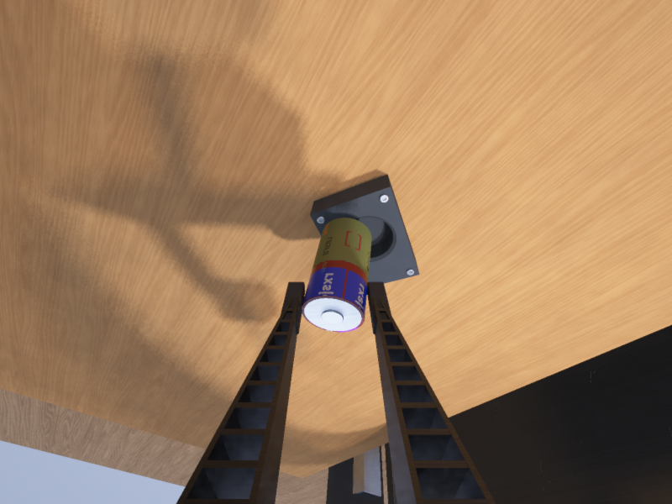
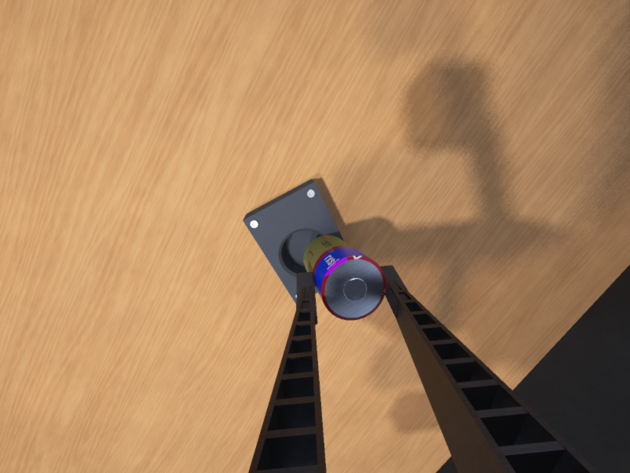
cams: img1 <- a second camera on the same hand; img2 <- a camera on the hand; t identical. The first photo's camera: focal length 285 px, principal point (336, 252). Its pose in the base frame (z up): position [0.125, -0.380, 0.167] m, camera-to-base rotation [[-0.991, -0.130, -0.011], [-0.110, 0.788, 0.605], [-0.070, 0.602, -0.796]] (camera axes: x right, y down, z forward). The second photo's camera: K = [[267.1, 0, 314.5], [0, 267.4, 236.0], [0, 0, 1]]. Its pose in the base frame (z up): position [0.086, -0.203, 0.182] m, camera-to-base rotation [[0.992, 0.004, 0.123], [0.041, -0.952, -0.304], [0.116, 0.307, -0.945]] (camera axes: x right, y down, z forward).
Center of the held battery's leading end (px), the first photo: (346, 237)
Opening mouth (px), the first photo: (368, 240)
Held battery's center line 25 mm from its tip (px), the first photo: (341, 264)
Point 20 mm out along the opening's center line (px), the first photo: (368, 258)
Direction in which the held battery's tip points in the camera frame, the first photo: [0.15, -0.70, 0.70]
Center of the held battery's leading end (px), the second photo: (326, 258)
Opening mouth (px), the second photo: (305, 254)
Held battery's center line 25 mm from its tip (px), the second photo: (335, 268)
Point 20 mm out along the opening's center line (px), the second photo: (307, 265)
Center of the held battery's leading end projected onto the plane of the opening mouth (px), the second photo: (326, 256)
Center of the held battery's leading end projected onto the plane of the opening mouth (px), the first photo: (346, 235)
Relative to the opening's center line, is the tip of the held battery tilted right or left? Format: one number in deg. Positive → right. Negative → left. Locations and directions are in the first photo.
5
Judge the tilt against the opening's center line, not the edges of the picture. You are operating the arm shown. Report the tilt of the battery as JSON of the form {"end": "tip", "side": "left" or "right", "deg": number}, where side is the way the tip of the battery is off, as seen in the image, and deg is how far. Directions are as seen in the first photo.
{"end": "tip", "side": "right", "deg": 5}
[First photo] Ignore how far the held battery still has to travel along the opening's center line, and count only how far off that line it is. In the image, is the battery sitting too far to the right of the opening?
No
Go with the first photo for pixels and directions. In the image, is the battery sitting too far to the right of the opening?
No
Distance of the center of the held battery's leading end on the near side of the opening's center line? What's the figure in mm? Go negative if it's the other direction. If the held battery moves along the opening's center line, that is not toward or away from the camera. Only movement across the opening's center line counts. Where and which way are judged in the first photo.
4.2
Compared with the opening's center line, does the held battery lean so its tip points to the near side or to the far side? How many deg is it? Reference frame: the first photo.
Near side, 8°
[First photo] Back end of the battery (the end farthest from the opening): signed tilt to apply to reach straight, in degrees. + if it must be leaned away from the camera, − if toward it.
-8°
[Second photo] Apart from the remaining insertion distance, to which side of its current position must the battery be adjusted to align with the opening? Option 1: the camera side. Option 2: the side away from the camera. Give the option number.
1
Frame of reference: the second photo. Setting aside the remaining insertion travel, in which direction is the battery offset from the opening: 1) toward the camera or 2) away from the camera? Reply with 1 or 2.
2
